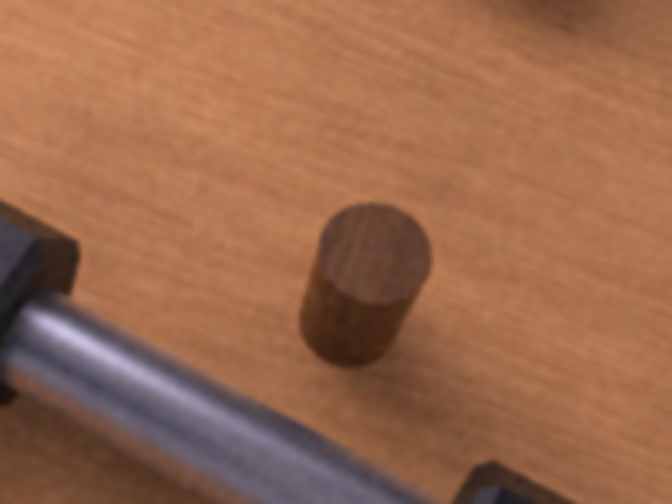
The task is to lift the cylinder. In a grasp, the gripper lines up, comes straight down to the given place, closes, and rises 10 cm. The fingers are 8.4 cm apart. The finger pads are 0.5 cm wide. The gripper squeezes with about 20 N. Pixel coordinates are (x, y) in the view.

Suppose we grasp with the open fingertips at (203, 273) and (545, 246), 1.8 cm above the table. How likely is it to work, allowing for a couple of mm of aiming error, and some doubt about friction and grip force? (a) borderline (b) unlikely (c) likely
a
